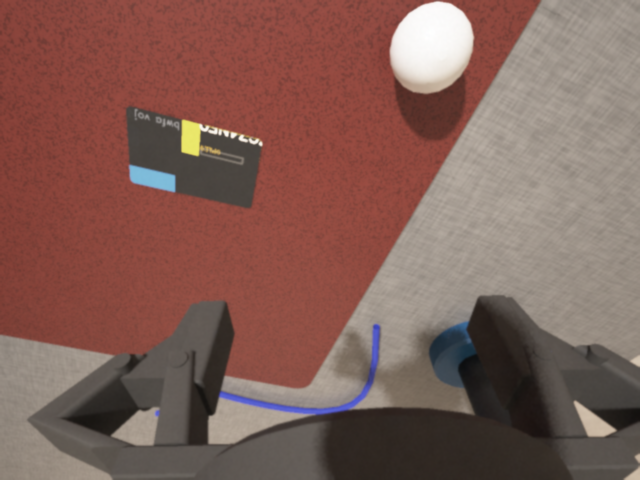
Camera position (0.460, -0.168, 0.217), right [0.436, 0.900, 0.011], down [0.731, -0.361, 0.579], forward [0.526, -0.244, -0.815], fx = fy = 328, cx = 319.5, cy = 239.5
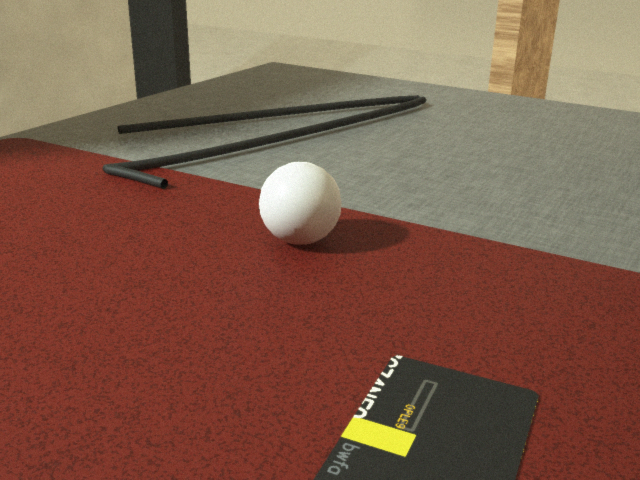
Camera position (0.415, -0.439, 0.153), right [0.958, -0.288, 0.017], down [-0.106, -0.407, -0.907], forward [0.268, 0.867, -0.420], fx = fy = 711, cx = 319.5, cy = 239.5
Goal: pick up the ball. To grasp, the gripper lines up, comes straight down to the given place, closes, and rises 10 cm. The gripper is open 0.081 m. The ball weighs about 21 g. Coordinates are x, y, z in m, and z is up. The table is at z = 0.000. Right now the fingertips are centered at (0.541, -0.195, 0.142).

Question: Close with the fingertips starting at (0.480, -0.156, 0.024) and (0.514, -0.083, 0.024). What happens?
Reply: It's held firmly, and lifts cleanly.
